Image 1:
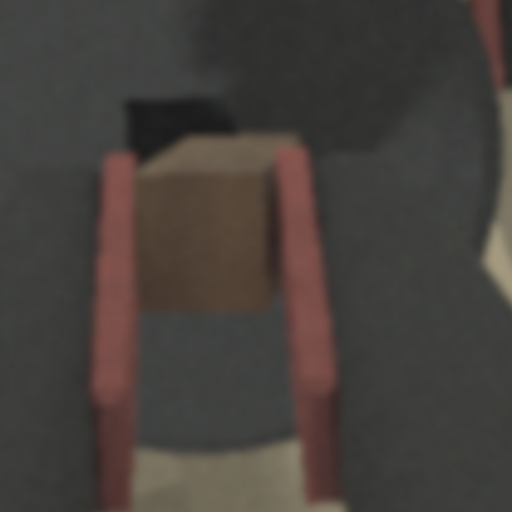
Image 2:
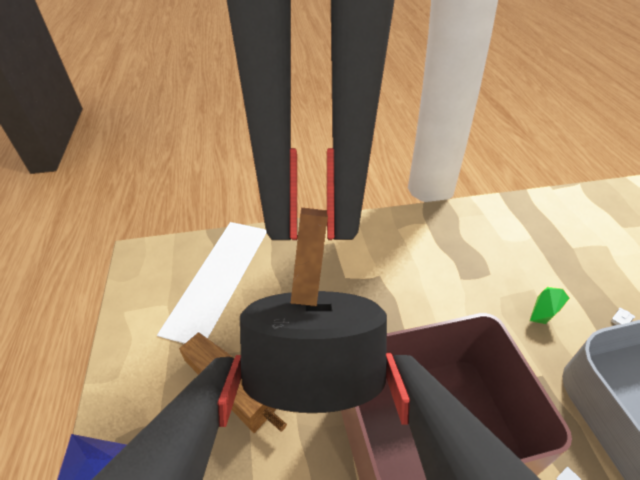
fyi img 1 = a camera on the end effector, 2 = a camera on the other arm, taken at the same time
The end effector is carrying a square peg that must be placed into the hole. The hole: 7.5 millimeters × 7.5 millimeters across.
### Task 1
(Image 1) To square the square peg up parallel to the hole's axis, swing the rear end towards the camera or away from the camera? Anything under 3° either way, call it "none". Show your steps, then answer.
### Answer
Tip at [245, 193]
20 mm back along its center line: [211, 229]
If it were straight, that would be at [255, 297]
The difference has a component of 67.1 px towards the camera
At about 17.73 px/mm, that's 67.1 / 17.73 = 3.8 mm
Its rear end leans asin(3.8 / 20) = 11° that way, so its tip points away from the camera
=> away
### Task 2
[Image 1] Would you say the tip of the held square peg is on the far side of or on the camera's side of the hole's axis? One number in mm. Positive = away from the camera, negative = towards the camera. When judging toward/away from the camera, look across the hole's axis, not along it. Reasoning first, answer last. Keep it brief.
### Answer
Image 1: tip at [245, 193], hole at [182, 153]
Image 2: tip at [303, 298], hole at [318, 307]
Let g be the gap along the axis, d the offset away from image 1's camera, and s the offset to the right in image 1
s ≈ 4.1 mm
In image 1 it looks 2.5 mm out along the axis: 0.26 g + 0.96 d - 0.05 s = 2.5
In image 2 it looks 2.5 mm out along the axis: 0.96 g + 0.28 d - 0.01 s = 2.5
Solving: g = 2.0 mm, d = 2.3 mm
=> 2.3
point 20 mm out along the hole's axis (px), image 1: [181, 249]
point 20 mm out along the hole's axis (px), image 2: [318, 236]
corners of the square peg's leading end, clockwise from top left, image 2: [292, 292], [316, 294], [316, 305], [290, 303]
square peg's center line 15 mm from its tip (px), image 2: [309, 249]
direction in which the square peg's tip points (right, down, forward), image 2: [-0.12, 0.94, 0.31]
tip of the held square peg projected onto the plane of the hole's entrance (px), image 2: [304, 305]
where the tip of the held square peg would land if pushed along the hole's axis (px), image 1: [244, 184]
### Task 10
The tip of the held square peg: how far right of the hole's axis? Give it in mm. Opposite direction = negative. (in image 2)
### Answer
-4.1
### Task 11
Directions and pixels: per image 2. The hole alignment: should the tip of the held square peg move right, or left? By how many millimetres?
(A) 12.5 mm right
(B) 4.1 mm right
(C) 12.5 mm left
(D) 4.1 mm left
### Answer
B
